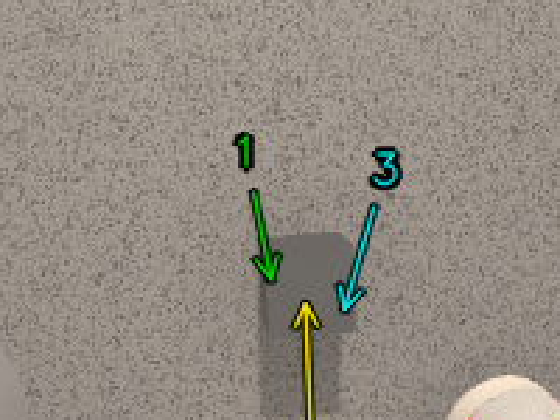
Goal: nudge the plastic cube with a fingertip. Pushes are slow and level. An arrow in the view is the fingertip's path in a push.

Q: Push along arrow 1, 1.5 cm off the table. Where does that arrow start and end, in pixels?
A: From (253, 191) to (271, 279)

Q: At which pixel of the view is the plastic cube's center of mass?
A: (305, 283)

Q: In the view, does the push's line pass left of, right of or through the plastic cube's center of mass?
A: Left of it

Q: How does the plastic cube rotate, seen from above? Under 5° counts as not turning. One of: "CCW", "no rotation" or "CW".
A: CCW
